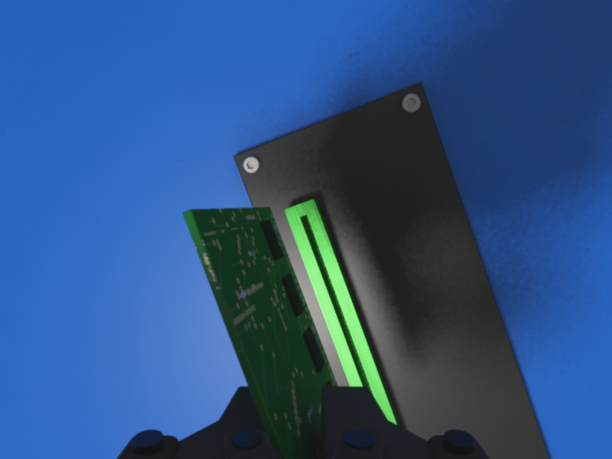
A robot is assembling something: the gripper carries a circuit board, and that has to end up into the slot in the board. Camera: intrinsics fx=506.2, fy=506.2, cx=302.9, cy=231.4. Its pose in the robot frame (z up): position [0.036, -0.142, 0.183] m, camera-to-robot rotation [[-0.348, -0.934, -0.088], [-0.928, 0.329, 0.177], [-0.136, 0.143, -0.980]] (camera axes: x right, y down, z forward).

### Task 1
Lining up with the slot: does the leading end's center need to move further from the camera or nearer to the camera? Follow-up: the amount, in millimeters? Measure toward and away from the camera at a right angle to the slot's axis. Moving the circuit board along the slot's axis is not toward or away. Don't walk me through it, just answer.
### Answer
7 mm further
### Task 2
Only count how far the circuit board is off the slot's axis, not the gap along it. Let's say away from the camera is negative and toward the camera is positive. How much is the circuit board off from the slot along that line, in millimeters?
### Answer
+7 mm
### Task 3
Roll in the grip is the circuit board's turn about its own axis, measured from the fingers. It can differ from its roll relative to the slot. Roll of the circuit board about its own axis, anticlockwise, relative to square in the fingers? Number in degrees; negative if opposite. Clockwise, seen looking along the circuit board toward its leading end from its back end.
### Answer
21
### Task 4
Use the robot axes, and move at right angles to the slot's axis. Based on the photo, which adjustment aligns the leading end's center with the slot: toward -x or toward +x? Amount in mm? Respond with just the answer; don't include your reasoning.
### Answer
8 mm -x
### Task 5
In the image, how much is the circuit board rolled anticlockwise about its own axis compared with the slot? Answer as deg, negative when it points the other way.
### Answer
1
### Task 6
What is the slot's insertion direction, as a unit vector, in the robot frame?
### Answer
[0.00, 0.00, -1.00]
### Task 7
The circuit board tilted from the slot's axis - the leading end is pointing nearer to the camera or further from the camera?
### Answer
Further
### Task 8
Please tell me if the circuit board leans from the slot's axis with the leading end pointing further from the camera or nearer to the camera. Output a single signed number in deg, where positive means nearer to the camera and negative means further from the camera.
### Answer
-5
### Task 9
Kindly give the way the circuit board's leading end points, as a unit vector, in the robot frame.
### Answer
[-0.09, 0.01, -1.00]
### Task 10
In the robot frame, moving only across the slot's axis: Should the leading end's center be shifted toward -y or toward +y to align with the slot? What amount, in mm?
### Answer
0 mm
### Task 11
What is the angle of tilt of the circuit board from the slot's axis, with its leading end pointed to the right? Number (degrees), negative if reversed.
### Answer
2
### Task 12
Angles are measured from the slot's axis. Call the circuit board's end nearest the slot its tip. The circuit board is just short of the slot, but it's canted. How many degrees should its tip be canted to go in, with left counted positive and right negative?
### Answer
+2°
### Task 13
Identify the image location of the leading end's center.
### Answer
(325, 360)
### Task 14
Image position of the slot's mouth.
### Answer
(346, 332)
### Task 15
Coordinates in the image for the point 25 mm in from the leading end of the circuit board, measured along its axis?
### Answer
(311, 395)
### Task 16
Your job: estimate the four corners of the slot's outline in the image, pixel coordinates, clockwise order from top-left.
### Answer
(300, 220), (307, 217), (390, 440), (383, 441)
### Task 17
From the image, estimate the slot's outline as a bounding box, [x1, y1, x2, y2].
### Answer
[300, 217, 390, 441]
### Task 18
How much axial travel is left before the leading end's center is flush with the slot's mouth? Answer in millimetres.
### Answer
44 mm
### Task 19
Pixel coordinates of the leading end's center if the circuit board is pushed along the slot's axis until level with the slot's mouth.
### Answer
(337, 311)
